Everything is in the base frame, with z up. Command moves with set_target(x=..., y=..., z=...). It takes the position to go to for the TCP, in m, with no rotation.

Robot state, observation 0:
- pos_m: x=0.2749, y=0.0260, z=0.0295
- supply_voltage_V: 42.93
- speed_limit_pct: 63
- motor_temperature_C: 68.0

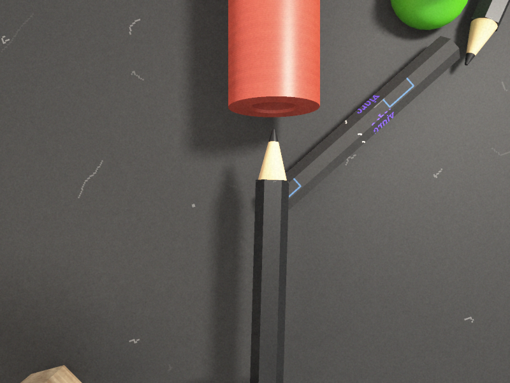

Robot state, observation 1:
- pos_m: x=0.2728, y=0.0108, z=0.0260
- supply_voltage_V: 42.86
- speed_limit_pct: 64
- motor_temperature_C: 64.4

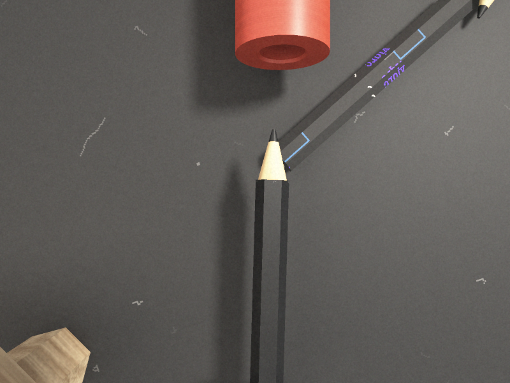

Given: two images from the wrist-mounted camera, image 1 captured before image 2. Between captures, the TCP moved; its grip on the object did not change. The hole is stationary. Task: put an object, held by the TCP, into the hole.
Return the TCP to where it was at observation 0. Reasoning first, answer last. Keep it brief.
Now at x=0.2728, y=0.0108, z=0.0260
Move by x=0.0021, y=0.0152, z=0.0035
x: 0.2728 + 0.0021 = 0.2749
y: 0.0108 + 0.0152 = 0.0260
z: 0.0260 + 0.0035 = 0.0295
Answer: set_target(x=0.2749, y=0.0260, z=0.0295)
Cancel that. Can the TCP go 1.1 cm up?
set_target(x=0.2728, y=0.0108, z=0.0370)
